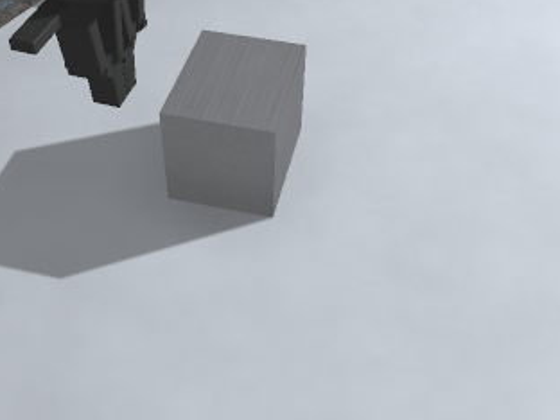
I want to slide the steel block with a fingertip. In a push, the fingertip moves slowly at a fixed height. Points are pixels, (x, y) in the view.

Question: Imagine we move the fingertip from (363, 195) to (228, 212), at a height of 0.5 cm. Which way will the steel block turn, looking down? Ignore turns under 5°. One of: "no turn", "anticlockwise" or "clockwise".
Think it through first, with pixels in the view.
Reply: In the view, it goes mostly left.
The center of mass is at (237, 121). Projected to the push's height, it's at (237, 155).
The push's line passes below the center of mass.
Pushing left, below the center of mass, turns it clockwise.
Answer: clockwise
